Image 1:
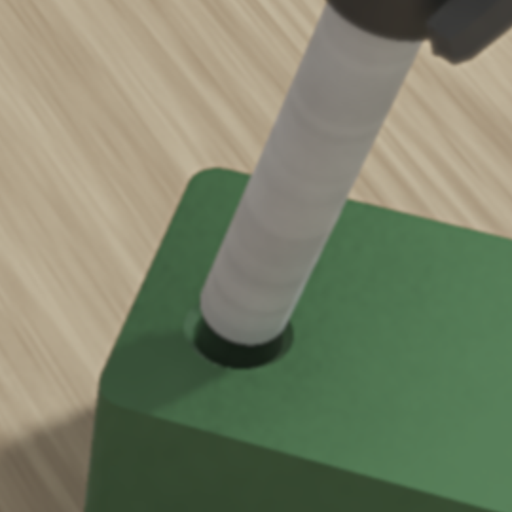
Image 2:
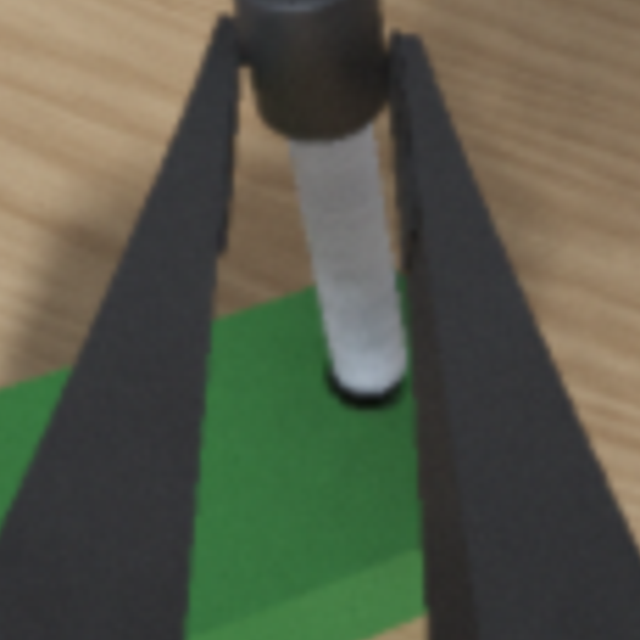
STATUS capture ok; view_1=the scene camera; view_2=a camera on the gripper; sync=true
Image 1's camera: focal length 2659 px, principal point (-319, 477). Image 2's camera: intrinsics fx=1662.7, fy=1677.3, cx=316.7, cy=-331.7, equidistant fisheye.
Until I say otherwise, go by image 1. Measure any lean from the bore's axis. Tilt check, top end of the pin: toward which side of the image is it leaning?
Right
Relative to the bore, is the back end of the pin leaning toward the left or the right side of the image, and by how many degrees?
Toward the right side, 9 degrees
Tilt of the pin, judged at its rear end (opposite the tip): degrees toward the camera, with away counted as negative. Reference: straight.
10°
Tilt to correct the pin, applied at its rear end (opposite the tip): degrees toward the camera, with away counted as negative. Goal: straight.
-10°
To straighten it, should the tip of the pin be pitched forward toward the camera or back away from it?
The tip should be pitched forward toward the camera.
